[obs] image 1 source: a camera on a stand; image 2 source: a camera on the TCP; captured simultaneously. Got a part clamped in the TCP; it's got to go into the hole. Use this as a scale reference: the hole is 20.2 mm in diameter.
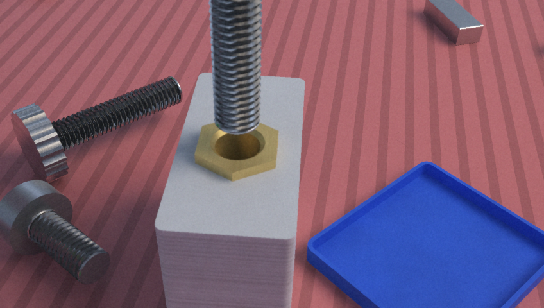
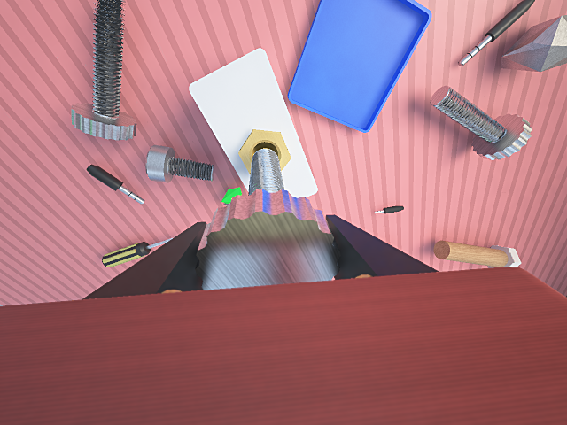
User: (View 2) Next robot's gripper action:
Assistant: It's lined up and straight, so guide it straight in.
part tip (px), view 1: [237, 121]
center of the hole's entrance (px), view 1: [237, 142]
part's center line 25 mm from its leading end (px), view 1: [236, 71]
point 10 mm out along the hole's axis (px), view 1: [237, 124]
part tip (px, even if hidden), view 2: [265, 161]
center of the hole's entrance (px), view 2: [265, 156]
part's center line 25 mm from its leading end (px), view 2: [266, 175]
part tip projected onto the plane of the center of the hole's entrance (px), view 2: [265, 156]
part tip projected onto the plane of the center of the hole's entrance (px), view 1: [237, 142]
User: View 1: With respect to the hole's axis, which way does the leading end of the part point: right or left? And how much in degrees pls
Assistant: 0.0°
